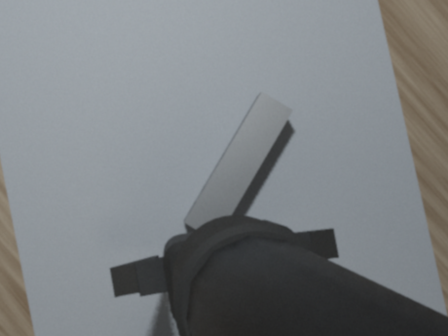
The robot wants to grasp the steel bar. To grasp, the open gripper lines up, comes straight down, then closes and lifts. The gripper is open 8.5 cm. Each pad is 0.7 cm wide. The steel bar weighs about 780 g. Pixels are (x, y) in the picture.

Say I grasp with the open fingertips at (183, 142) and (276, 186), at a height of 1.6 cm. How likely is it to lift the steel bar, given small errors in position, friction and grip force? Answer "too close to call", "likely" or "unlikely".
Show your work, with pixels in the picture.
Way in: clear.
The fingers overlap it by 1.2 cm from their tips.
Width at the pads: 2.9 cm
Once gripped, the pads press on it about 5° from head-on.
Weight: about 780 g
Center of mass: (236, 166), 0.1 cm horizontally from the middle of where it's gripped
The pads can hold that.
Answer: likely
